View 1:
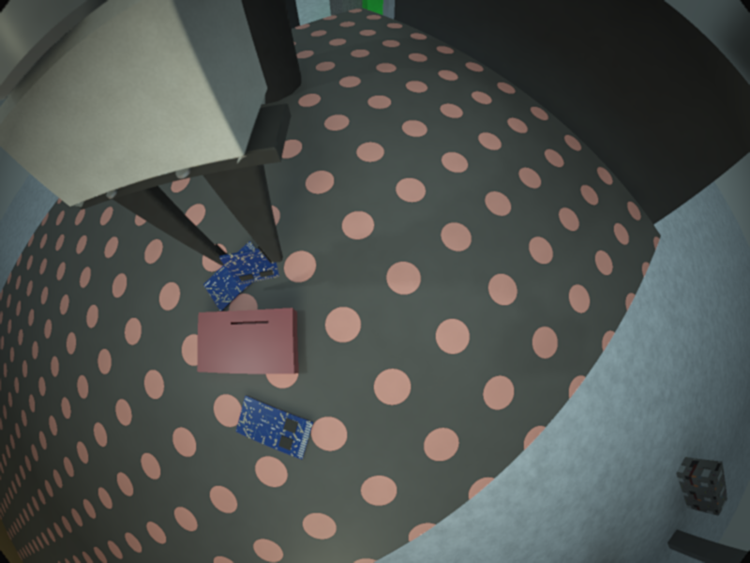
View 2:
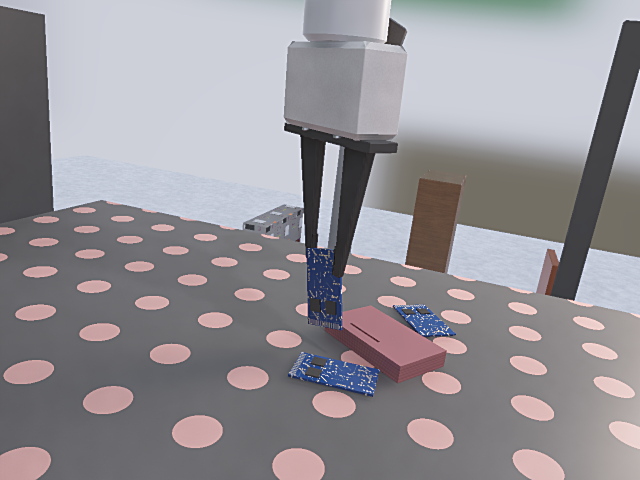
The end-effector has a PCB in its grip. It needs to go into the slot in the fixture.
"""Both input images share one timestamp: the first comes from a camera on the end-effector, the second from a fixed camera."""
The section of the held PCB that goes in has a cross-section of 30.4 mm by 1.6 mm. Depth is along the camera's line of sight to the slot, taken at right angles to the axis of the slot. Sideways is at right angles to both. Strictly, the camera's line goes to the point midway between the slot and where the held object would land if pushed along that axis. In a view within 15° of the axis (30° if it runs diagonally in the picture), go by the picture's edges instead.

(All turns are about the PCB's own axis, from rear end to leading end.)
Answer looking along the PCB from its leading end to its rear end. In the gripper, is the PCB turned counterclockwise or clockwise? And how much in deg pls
clockwise, 13°
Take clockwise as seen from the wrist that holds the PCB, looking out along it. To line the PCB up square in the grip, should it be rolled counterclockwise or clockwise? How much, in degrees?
clockwise, 13°
